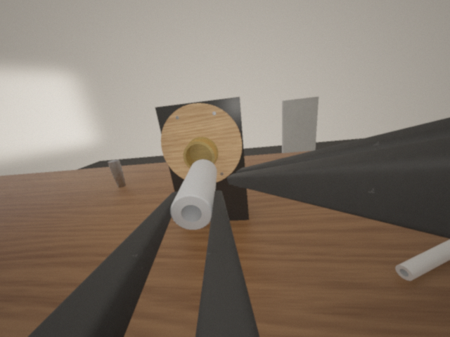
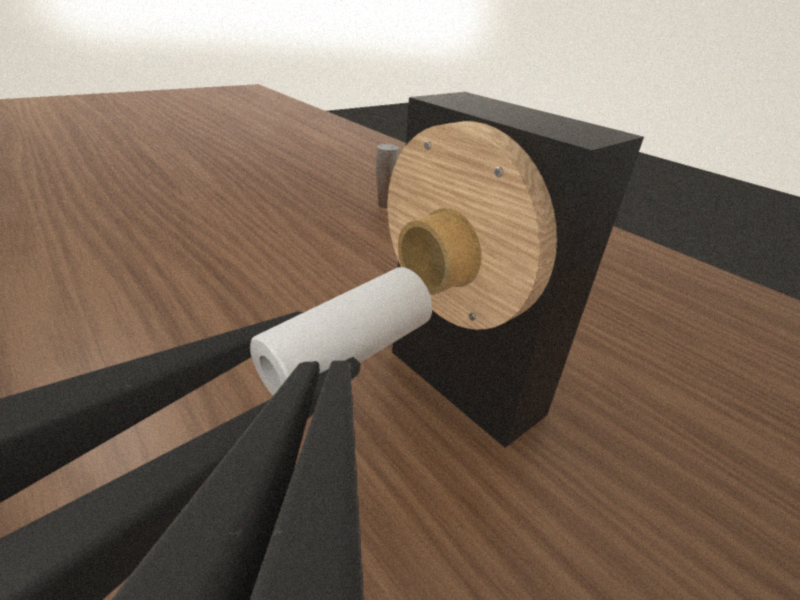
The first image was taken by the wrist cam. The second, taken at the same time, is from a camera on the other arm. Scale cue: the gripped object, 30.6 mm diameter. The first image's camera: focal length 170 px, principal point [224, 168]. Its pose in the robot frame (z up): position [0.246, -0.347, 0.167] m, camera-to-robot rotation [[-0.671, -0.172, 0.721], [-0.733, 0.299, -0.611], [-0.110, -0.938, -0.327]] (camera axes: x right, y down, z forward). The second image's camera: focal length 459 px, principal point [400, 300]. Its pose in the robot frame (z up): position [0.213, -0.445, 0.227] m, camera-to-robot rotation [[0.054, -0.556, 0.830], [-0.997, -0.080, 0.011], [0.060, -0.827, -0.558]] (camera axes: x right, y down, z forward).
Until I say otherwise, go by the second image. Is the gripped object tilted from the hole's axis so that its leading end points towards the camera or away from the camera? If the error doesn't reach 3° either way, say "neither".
neither
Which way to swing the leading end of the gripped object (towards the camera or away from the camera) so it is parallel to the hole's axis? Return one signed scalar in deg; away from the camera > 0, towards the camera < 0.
-2.2
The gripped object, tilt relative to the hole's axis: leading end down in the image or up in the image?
up
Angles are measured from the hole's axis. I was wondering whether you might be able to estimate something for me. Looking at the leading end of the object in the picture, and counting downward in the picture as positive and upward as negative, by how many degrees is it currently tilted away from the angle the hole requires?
-4.6°
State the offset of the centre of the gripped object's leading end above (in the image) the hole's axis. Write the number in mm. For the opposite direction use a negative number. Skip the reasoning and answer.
-15.2
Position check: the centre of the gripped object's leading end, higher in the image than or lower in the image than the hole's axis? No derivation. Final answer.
lower
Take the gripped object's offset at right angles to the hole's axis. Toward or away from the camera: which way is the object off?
Away from the camera
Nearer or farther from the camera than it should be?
farther
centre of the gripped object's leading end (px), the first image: [203, 172]
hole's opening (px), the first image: [198, 157]
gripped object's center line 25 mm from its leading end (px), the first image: [200, 181]
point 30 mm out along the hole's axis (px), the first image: [192, 165]
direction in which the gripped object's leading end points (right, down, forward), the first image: [0.00, -0.36, 0.93]
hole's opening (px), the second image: [422, 258]
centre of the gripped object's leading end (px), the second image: [409, 296]
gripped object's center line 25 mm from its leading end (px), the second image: [371, 317]
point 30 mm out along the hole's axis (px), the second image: [374, 275]
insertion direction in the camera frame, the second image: [0.77, -0.32, 0.56]
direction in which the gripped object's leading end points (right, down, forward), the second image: [0.71, -0.39, 0.58]
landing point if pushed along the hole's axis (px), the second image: [427, 288]
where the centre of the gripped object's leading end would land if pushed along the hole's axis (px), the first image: [205, 168]
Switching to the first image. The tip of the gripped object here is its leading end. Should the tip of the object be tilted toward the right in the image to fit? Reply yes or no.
yes
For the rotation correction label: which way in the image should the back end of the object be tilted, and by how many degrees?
Left, 4.8°
